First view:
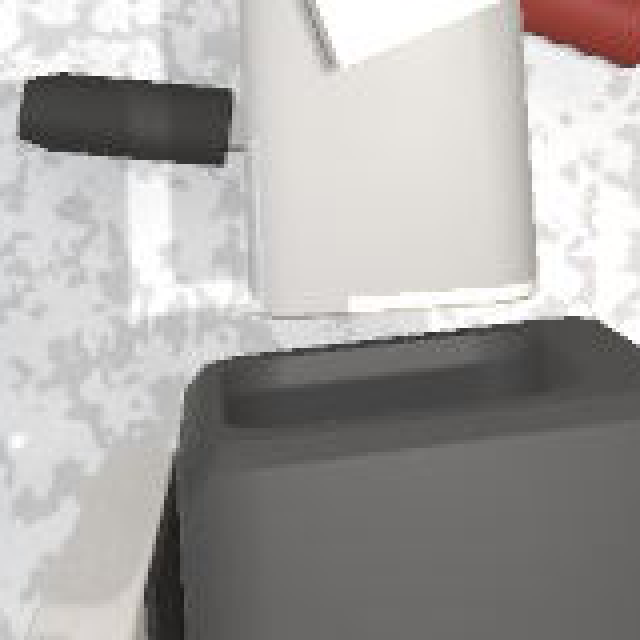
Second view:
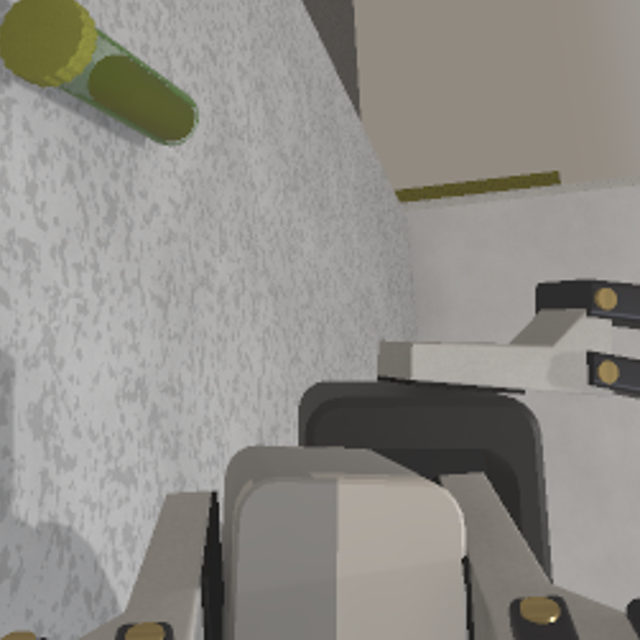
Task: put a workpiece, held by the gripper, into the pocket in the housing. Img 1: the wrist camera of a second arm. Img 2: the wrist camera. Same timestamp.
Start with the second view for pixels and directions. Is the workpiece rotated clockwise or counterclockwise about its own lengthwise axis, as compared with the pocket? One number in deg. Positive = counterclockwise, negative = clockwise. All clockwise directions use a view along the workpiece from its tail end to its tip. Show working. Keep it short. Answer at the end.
Across its tip, its midline runs from [225, 536] to [388, 541]
Matched to the pocket, that would run from [224, 540] to [388, 537]
So it's rolled about 2° clockwise
Answer: -2

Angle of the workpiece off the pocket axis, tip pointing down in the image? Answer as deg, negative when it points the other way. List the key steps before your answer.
Tip at [307, 538]
50 mm back along its center line: [344, 600]
If it were straight, that would be at [318, 614]
The difference has a component of 14.0 px up in the image
At about 8.2 px/mm, that's 14.0 / 8.2 = 1.7 mm
Its tail end leans asin(1.7 / 50) = 2° that way, so its tip points down in the image
Answer: 2

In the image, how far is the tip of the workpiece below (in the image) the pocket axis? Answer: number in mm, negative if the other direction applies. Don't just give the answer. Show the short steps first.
Tip at [307, 538], pocket at [432, 547]
Gap along the axis ≈ 5.5 mm
Pushed straight in, it lands at [306, 532]
Its miss has a component of 14.2 px up in the image
Scale that way ≈ 5.83 px/mm
Offset = 14.2 / 5.83 = 2.4 mm
Answer: -2.4

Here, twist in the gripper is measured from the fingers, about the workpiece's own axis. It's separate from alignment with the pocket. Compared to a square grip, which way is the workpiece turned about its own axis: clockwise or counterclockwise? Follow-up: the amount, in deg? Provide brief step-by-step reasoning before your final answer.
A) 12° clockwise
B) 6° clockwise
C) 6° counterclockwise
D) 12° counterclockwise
Across its tip, its midline runs from [225, 536] to [388, 541]
Square in the fingers, that would run from [224, 545] to [387, 532]
So it's rolled about 6° clockwise
Answer: B
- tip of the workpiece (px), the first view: [389, 282]
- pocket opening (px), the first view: [393, 375]
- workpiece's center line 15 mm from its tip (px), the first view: [382, 147]
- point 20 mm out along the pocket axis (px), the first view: [374, 164]
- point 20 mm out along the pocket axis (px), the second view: [449, 572]
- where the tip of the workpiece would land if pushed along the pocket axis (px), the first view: [394, 333]

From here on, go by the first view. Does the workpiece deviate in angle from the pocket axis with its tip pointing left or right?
left

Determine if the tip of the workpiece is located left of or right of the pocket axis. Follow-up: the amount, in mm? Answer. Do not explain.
0.5 mm right
